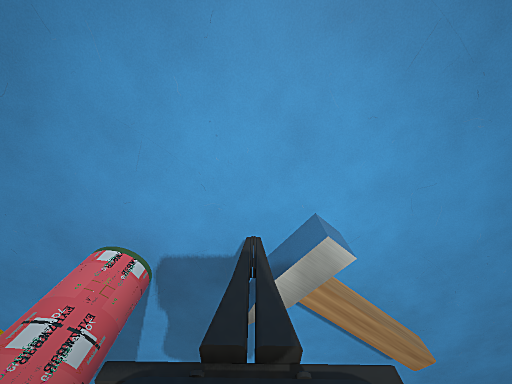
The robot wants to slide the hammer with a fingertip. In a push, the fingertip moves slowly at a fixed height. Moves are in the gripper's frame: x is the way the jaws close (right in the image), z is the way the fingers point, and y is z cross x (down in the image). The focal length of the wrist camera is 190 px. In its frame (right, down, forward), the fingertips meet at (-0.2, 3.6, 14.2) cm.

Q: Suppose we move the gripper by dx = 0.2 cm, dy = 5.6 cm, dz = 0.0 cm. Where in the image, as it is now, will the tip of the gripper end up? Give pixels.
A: (254, 292)

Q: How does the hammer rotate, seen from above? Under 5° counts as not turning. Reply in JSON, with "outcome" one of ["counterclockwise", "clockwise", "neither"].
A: {"outcome": "counterclockwise"}

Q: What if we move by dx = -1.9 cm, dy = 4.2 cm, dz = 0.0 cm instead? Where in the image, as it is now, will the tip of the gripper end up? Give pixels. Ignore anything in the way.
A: (230, 280)

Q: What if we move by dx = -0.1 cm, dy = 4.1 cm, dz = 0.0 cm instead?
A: (251, 280)
